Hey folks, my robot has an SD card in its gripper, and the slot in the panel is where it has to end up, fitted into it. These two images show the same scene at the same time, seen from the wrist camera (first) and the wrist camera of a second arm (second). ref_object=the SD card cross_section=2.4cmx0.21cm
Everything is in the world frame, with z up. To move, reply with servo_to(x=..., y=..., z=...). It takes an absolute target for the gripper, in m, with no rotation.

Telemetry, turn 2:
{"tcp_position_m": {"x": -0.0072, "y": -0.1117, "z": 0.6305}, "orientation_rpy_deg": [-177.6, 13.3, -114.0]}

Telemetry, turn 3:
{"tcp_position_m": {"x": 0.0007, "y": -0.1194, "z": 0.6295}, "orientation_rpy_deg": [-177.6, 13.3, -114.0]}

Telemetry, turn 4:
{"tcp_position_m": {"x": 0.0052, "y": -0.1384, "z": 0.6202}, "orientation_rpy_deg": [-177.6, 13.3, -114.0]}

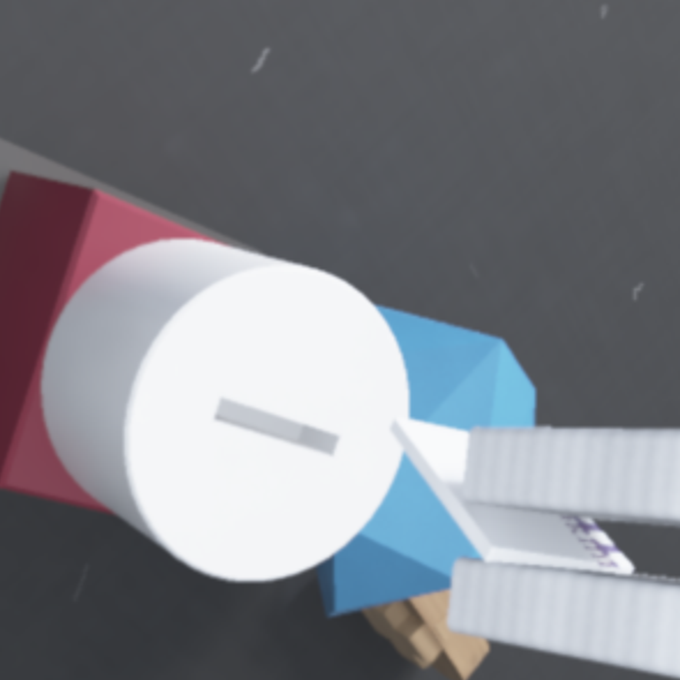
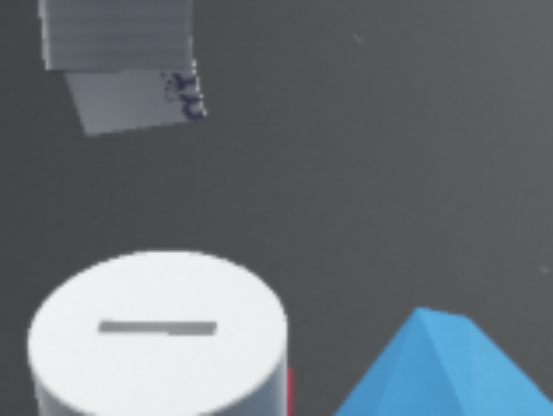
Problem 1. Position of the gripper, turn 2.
{"x": -0.0072, "y": -0.1117, "z": 0.6305}
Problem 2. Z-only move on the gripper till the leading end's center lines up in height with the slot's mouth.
servo_to(x=0.0052, y=-0.1384, z=0.5740)
